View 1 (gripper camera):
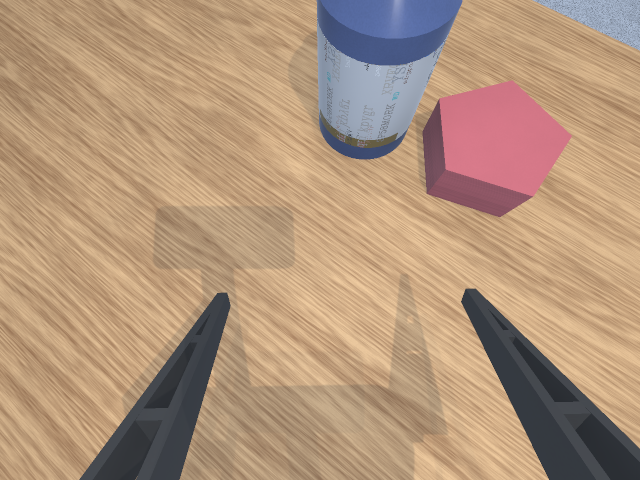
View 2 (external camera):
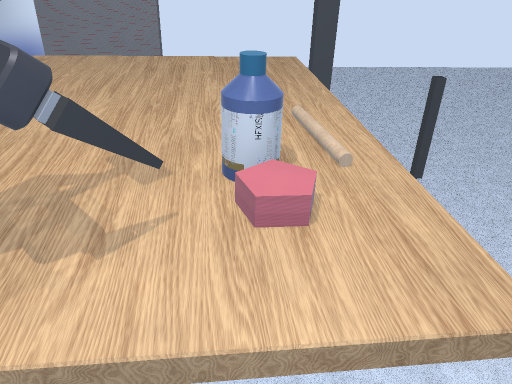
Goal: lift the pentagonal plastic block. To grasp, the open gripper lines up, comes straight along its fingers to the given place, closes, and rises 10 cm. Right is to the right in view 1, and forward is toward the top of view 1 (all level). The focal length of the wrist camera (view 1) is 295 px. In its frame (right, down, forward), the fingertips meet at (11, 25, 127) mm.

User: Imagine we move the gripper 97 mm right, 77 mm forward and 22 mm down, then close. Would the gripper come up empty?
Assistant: Yes.

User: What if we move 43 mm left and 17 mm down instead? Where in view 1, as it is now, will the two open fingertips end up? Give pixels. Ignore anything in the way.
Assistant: (151, 302) and (357, 298)

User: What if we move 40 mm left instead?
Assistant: (136, 299) and (369, 295)
